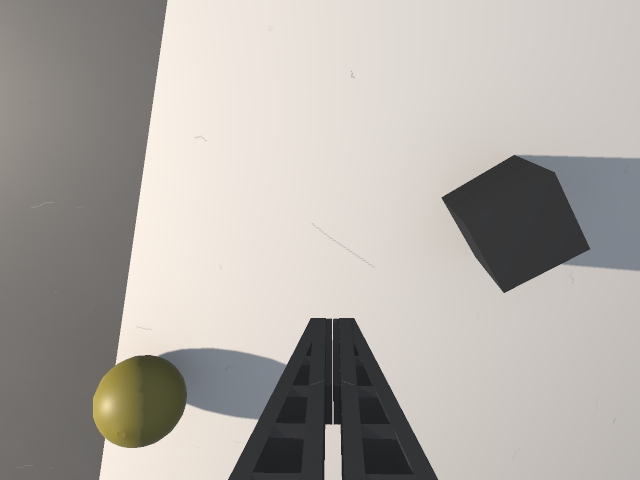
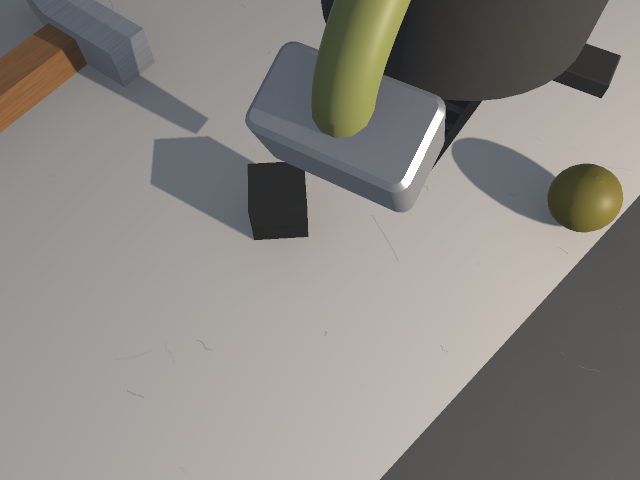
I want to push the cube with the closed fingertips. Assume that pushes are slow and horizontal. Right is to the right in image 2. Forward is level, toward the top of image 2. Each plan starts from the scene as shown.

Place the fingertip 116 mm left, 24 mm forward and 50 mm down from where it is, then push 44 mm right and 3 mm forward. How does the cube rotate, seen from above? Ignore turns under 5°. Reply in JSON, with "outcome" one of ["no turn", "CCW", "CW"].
{"outcome": "CW"}

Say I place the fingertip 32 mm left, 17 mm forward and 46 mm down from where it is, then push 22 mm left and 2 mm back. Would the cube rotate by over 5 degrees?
No.

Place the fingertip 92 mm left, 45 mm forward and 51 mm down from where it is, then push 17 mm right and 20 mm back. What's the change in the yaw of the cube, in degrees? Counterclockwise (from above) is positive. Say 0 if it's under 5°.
9

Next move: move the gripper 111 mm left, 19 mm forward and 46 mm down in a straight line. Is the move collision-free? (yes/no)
no

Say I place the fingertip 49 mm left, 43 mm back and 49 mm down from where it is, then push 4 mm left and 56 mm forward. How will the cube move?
It slides, and turns counterclockwise by about 40° (seen from above).

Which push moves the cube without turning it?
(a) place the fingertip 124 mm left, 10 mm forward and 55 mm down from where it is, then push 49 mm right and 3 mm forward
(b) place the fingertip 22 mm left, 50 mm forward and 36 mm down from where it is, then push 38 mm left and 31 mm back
(a)

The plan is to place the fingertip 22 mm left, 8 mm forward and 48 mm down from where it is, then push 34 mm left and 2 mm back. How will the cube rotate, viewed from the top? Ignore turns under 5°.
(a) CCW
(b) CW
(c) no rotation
b

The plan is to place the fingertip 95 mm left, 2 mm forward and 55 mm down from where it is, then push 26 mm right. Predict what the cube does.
It slides, and turns counterclockwise by about 45° (seen from above).

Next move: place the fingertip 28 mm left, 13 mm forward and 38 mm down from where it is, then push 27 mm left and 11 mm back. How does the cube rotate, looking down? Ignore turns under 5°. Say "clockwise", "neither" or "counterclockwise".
clockwise

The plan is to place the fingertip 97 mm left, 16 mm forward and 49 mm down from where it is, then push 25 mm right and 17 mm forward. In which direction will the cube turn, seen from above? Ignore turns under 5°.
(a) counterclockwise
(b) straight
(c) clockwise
c

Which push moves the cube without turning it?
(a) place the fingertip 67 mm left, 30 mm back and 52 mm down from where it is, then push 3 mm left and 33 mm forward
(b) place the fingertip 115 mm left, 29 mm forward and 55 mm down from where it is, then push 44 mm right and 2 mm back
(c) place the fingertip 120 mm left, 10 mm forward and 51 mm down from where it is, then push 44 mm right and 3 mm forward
(c)
